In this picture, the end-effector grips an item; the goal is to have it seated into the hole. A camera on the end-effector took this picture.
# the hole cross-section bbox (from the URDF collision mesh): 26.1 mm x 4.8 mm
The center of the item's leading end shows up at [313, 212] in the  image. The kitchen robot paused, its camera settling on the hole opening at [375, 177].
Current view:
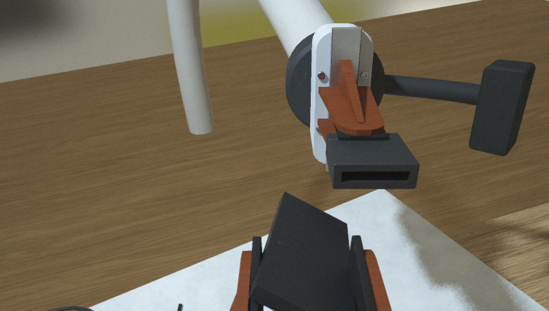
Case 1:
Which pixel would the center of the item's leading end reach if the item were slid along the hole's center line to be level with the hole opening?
[311, 193]
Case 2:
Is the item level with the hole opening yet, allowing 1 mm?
no
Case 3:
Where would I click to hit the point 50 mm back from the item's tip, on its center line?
[304, 296]
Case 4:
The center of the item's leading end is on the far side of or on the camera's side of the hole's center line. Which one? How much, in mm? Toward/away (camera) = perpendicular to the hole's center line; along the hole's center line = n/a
far side, 0.2 mm
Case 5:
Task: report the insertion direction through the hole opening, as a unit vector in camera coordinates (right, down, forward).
[0.04, -0.44, 0.90]
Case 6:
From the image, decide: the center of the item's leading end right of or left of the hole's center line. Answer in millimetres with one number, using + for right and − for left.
-25.7
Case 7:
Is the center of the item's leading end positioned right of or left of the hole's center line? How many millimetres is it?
left, 25.7 mm
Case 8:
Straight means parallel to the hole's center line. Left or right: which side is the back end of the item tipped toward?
Left
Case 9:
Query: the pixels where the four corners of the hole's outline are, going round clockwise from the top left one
[341, 171], [410, 171], [408, 182], [341, 182]
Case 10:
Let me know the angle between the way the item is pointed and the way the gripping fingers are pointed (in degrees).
23.3 degrees
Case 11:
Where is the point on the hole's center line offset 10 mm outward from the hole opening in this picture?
[381, 189]
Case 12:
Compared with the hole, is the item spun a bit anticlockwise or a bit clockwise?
clockwise
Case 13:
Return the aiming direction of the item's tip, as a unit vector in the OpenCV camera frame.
[0.14, -0.28, 0.95]
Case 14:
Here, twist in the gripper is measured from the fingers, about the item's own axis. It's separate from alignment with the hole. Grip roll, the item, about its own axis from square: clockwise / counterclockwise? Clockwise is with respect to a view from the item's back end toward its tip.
clockwise
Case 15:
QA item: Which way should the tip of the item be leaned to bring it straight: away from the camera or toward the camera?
The tip should be leaned 10.5° toward the camera.
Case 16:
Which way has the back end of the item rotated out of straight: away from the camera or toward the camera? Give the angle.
Toward the camera, 10.5°
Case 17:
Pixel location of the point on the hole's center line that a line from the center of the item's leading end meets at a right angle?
[383, 195]
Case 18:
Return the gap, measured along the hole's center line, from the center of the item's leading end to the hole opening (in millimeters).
13.7 mm
